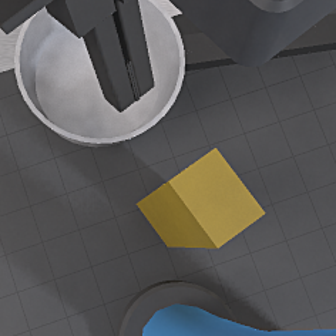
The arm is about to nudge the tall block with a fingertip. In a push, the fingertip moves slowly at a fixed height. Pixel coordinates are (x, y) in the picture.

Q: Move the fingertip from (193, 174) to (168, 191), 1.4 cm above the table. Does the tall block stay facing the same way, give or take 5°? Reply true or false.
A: false

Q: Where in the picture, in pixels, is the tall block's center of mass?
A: (186, 207)

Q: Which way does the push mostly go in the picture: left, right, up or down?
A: left
